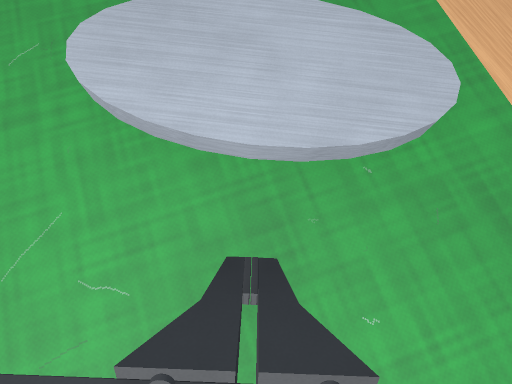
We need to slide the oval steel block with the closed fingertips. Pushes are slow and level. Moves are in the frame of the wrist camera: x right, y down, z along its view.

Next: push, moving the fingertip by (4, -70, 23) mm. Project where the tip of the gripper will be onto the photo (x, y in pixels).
(260, 100)

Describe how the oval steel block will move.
It slides along with almost no turn.

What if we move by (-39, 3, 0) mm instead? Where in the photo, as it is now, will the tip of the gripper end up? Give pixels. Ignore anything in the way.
(151, 269)

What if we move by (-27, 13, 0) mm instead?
(181, 293)
